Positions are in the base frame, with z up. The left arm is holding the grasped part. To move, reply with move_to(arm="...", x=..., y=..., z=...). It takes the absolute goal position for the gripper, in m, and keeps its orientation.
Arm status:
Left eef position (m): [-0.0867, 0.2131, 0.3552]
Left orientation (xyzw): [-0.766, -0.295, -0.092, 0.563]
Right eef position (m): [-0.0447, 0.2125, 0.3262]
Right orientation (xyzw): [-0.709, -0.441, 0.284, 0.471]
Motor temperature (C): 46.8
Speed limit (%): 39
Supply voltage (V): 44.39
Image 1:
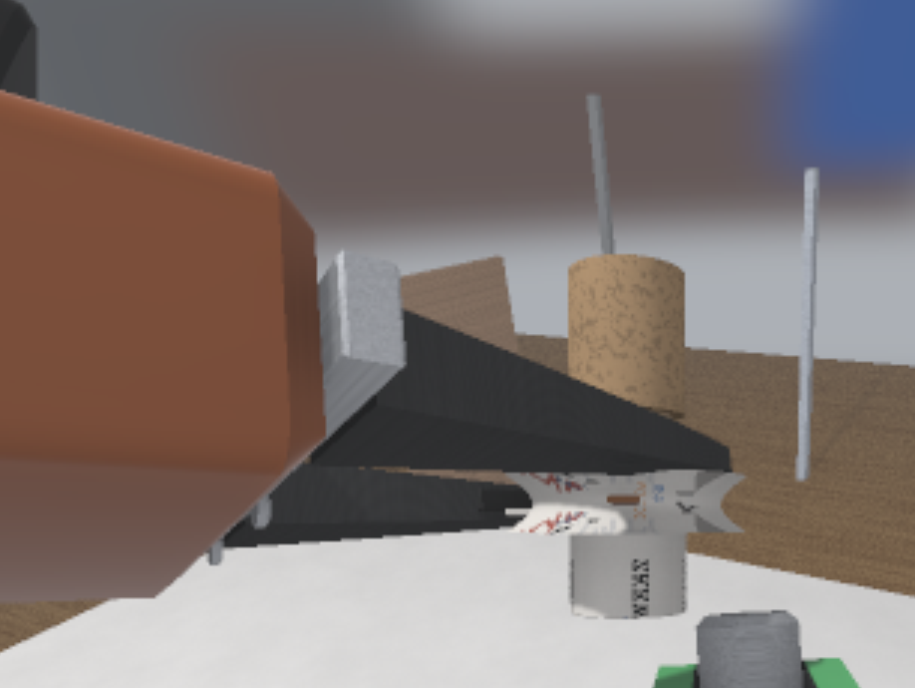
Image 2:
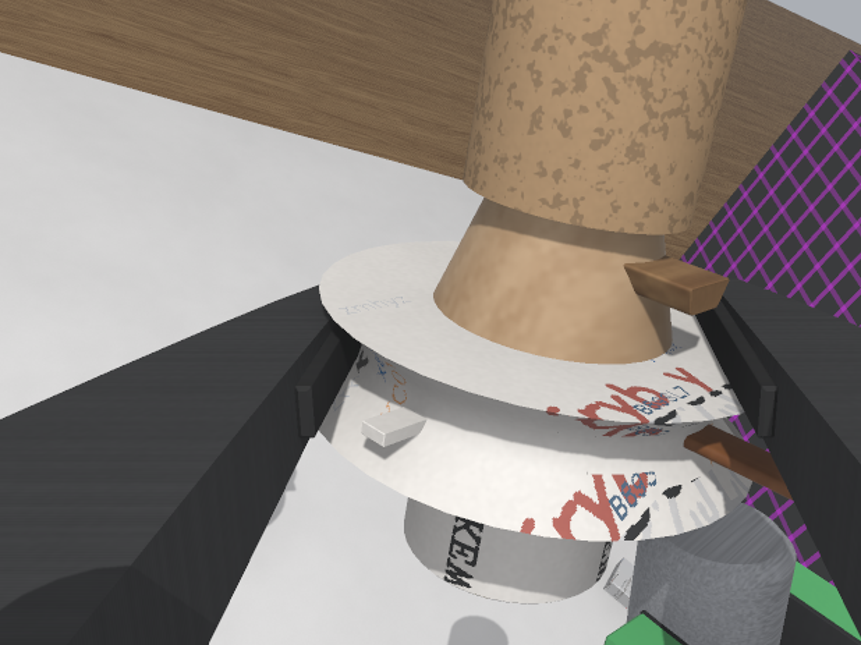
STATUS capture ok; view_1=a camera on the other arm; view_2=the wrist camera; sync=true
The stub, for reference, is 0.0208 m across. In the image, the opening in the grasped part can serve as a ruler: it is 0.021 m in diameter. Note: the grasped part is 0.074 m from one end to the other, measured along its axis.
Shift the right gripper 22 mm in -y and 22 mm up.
move_to(arm="right", x=-0.0447, y=0.1905, z=0.3482)
